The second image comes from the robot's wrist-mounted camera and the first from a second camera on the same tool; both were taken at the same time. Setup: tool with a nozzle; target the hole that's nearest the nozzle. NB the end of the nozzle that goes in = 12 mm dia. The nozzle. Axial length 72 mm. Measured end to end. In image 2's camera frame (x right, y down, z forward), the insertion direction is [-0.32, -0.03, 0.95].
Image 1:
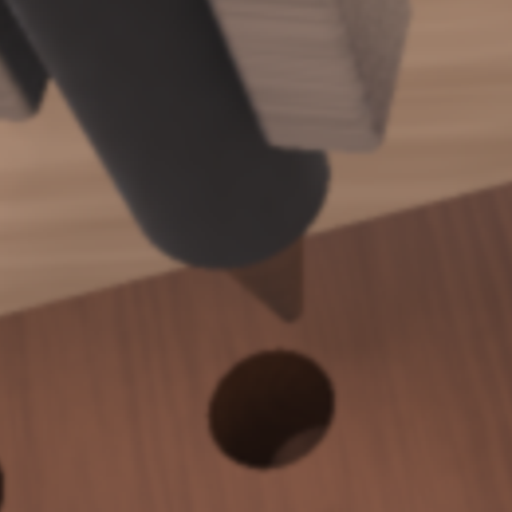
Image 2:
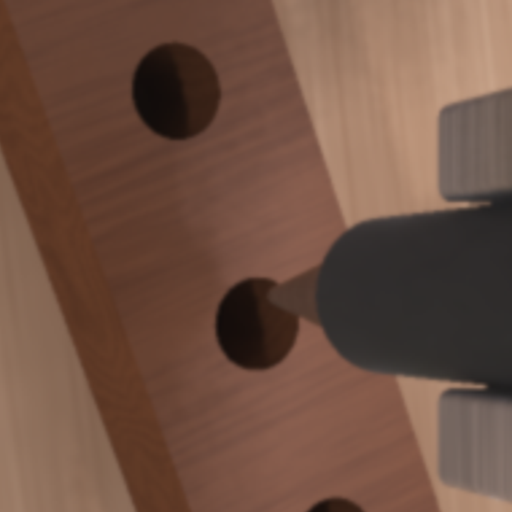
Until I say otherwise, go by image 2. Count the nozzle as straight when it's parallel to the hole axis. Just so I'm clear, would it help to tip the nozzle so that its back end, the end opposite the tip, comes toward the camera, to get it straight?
No
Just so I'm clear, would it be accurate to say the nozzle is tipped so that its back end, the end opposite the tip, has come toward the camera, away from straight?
Yes
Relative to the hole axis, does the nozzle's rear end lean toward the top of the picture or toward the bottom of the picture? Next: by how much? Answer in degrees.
1.5° up
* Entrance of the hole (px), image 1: (271, 408)
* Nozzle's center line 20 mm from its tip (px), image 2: (361, 295)
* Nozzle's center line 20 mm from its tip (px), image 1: (244, 210)
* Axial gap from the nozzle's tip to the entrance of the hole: 14.3 mm
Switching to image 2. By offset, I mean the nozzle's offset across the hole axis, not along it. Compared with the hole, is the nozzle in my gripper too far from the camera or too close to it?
It's too close to the camera.
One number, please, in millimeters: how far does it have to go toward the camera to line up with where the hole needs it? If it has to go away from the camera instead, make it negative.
-5.5 mm
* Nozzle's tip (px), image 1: (290, 311)
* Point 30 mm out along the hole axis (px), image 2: (383, 337)
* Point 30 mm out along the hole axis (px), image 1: (186, 288)
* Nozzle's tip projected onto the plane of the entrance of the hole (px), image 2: (224, 292)
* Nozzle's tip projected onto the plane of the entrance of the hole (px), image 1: (323, 366)
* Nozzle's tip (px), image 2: (276, 295)
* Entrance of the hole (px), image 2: (257, 324)
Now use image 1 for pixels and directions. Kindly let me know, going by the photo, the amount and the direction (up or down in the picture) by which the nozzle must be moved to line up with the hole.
Down, 4.6 mm
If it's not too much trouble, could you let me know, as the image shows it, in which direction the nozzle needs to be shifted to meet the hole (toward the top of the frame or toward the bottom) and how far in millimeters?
Toward the bottom of the frame, 4.6 mm
